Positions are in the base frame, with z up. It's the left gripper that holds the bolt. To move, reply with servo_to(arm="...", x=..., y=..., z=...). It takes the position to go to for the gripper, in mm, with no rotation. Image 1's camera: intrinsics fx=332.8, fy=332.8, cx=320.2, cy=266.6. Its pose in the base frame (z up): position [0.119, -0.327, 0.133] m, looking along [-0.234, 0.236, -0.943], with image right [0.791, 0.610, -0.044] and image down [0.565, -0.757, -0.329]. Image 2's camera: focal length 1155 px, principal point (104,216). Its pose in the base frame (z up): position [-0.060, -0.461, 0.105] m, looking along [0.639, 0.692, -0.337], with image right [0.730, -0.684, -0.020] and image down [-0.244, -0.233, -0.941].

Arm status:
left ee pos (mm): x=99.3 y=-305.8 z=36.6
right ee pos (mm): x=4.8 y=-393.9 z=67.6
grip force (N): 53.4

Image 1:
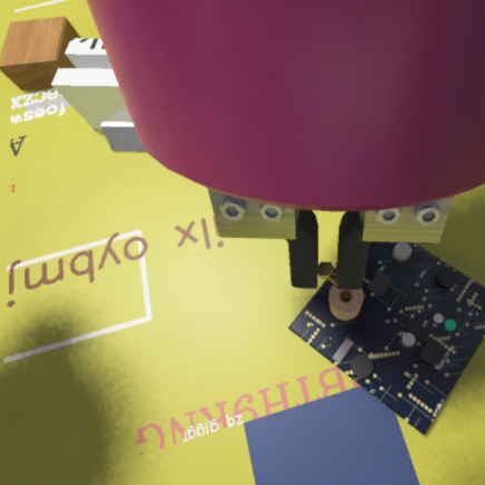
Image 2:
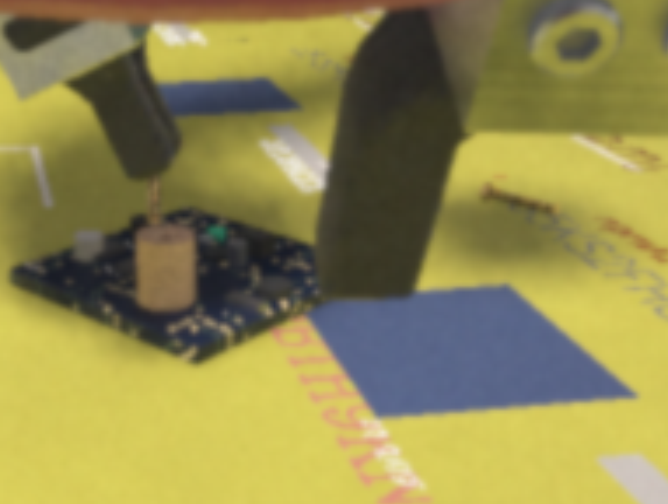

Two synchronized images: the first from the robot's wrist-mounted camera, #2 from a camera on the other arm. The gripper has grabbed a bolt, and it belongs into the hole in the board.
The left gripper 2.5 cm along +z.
servo_to(arm="left", x=99.3, y=-305.8, z=61.6)
